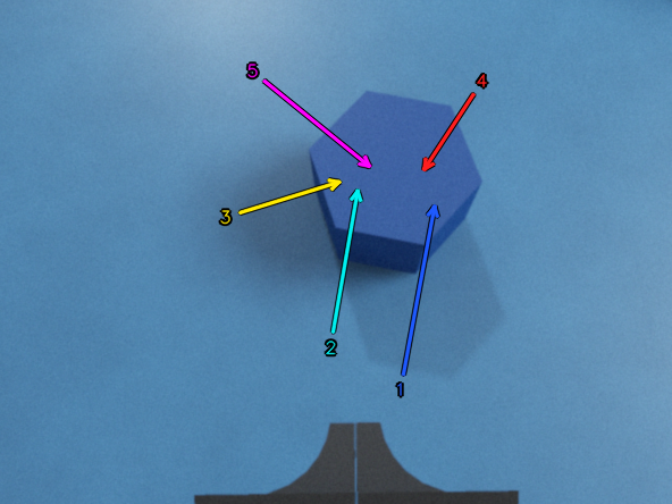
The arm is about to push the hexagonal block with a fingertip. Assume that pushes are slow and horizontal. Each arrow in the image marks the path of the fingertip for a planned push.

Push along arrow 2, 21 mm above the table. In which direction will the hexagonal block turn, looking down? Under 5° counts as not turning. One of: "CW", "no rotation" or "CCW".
CW
